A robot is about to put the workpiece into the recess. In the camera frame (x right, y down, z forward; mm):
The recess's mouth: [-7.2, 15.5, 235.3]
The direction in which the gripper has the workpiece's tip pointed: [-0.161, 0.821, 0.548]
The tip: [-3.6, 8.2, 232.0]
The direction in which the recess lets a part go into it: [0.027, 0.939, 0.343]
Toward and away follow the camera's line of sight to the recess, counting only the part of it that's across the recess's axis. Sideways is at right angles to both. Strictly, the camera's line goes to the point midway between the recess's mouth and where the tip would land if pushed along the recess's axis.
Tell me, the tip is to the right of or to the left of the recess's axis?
right

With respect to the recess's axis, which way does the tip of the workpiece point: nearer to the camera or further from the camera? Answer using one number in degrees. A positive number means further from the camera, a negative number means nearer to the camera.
14.1

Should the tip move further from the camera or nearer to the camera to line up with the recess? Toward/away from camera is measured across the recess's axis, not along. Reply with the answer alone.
further

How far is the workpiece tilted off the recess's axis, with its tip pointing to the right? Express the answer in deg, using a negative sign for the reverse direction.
-10.3
